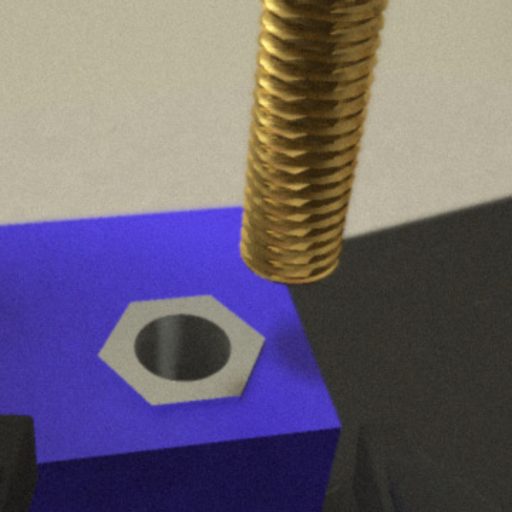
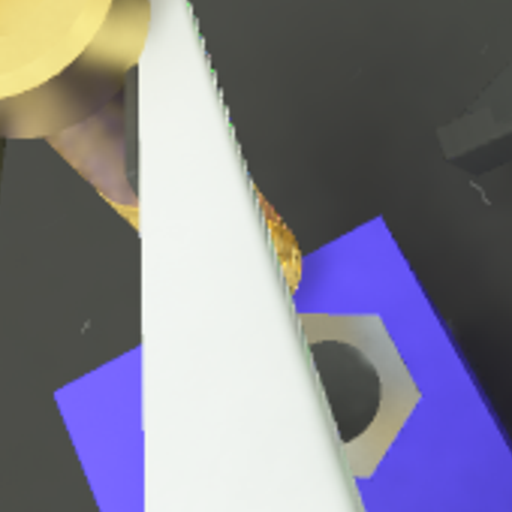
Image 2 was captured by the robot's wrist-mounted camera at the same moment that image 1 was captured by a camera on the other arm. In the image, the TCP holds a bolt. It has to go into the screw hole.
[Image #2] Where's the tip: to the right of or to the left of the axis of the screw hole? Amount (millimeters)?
7 mm left
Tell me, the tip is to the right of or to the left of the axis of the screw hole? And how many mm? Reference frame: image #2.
7 mm left
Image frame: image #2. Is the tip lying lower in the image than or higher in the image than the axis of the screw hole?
higher
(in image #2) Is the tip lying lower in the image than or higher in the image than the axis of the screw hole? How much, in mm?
15 mm higher
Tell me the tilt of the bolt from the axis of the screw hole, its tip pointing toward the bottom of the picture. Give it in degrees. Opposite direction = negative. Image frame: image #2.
0
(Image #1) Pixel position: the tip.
(288, 255)
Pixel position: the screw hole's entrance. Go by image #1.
(182, 346)
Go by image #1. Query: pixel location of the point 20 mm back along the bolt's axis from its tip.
(304, 142)
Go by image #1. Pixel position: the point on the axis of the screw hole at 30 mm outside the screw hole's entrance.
(188, 195)
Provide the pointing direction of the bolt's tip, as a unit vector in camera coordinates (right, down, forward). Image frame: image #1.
[-0.03, 0.69, 0.72]
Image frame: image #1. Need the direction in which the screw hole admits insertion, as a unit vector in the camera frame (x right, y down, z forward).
[-0.04, 0.69, 0.72]
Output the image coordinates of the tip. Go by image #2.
(252, 269)
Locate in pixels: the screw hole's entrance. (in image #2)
(327, 392)
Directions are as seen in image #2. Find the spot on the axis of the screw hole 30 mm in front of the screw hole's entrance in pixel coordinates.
(278, 341)
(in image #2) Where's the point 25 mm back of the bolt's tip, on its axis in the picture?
(204, 214)
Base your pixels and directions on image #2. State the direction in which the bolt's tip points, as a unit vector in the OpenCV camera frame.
[0.33, 0.40, 0.85]
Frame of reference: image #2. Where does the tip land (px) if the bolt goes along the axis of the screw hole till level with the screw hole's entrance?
(281, 302)
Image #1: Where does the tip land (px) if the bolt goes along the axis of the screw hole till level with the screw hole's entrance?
(277, 336)
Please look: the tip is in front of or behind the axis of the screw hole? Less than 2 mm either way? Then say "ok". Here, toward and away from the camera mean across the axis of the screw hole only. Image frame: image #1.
behind
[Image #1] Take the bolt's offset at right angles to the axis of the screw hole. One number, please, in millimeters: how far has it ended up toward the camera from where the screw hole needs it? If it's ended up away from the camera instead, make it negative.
-5 mm
